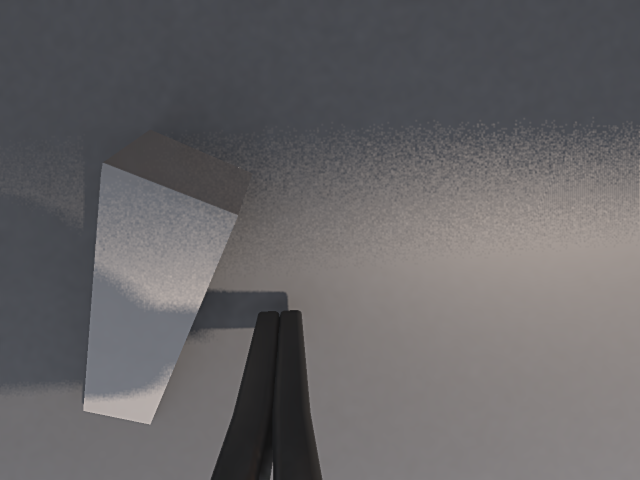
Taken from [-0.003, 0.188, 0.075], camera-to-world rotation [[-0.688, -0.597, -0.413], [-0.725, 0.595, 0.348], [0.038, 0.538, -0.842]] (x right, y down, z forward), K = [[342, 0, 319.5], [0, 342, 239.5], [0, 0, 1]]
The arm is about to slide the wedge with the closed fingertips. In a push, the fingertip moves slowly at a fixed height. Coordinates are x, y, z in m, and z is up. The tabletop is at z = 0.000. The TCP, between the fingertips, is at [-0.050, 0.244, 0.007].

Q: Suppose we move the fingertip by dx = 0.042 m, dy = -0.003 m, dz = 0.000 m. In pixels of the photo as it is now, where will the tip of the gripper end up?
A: [156, 232]

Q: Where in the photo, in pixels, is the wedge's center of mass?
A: [152, 298]

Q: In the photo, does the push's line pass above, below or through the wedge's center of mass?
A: Above it

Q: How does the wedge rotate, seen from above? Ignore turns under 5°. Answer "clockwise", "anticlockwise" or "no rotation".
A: anticlockwise

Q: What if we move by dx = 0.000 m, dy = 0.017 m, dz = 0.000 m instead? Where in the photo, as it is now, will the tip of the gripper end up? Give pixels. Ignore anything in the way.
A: [241, 358]

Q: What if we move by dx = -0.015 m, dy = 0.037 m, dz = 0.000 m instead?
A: [238, 405]

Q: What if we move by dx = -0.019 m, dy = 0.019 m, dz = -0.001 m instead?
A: [285, 385]
